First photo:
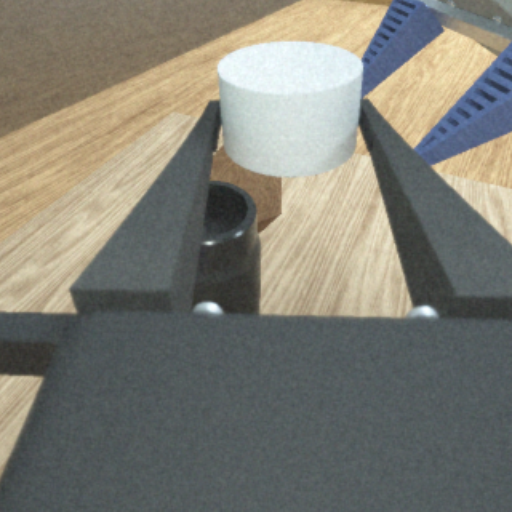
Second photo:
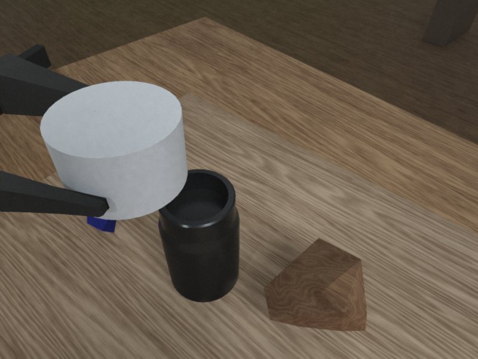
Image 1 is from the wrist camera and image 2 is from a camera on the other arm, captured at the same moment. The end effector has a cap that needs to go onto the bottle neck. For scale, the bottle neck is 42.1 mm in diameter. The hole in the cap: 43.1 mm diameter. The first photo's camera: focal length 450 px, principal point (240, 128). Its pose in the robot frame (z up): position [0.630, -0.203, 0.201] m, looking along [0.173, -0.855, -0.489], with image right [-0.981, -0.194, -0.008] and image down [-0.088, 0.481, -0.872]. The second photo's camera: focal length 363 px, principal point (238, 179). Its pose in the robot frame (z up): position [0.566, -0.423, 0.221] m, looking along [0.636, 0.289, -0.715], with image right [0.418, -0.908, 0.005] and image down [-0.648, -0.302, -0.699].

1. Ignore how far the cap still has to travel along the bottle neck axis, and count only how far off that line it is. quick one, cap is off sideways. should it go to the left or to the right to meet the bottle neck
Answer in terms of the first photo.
to the left
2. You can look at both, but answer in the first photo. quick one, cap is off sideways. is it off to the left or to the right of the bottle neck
to the right
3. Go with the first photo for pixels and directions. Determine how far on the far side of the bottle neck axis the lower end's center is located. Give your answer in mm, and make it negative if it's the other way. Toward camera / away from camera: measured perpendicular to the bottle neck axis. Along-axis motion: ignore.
-14
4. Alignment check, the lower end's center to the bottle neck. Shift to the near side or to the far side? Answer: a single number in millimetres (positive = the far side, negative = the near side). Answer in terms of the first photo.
14
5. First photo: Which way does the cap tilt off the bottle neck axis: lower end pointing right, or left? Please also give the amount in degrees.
2 degrees right
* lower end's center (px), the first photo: (288, 140)
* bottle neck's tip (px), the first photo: (207, 208)
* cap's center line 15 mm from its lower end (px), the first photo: (288, 101)
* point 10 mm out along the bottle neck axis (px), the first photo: (206, 189)
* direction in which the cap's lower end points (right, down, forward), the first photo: [0.05, 0.88, 0.48]
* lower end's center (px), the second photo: (128, 175)
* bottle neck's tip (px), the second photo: (196, 195)
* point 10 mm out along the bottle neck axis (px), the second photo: (194, 182)
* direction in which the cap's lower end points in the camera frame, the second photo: [-0.03, 0.73, 0.69]
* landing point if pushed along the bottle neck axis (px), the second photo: (147, 237)
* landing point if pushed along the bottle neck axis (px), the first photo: (284, 230)
